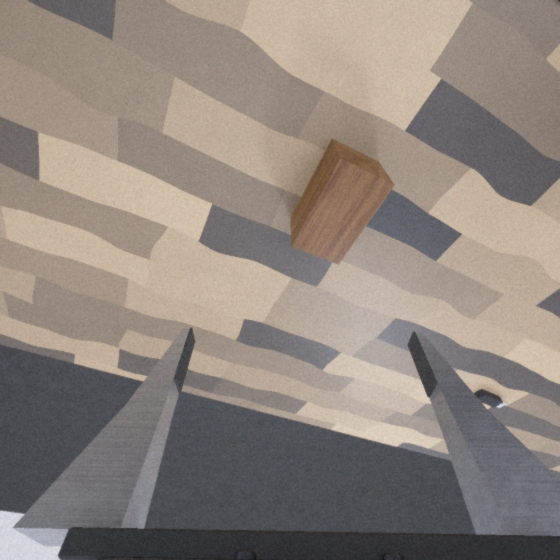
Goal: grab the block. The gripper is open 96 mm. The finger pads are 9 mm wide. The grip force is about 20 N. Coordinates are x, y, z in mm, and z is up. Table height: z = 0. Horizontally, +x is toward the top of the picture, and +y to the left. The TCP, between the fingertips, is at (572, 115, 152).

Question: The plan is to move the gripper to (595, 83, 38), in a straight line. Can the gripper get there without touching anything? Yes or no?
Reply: Yes
